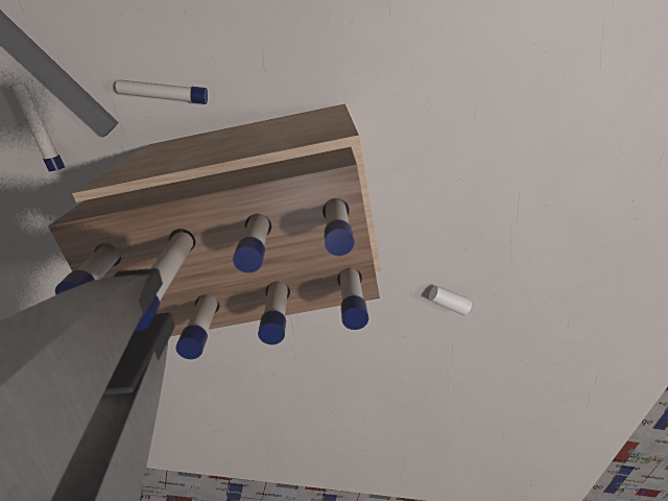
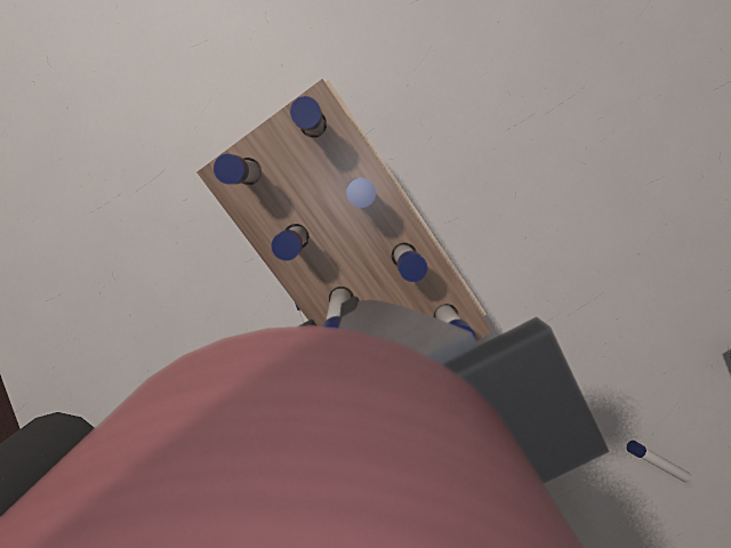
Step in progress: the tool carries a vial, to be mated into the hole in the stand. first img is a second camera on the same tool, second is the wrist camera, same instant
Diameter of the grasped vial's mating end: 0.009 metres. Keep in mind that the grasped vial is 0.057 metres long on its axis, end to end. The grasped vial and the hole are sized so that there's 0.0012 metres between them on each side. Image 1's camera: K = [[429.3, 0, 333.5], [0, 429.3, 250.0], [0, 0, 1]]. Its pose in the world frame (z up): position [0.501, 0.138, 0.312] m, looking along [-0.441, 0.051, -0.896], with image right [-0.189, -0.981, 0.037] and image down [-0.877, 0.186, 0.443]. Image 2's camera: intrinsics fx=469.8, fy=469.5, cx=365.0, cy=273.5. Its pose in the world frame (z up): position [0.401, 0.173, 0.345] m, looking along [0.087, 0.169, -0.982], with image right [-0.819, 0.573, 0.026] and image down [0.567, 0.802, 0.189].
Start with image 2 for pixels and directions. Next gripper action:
It's lined up and straight, so slide it straight in.
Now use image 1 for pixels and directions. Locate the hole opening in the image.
(182,240)
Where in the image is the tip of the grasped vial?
(183,240)
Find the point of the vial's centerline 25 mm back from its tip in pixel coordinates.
(165,268)
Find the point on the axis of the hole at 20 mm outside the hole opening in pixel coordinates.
(167,262)
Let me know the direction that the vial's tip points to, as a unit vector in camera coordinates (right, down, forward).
[-0.04, -0.44, 0.90]
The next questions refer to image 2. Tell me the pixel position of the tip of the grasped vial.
(340,297)
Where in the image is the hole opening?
(341,298)
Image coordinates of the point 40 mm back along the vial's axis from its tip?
(337,324)
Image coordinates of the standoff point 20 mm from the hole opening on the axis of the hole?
(340,310)
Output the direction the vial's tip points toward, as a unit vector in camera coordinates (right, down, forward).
[-0.03, -0.19, 0.98]
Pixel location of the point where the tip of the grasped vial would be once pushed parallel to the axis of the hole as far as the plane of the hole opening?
(340,297)
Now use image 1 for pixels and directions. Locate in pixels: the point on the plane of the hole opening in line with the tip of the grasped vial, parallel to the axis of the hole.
(183,240)
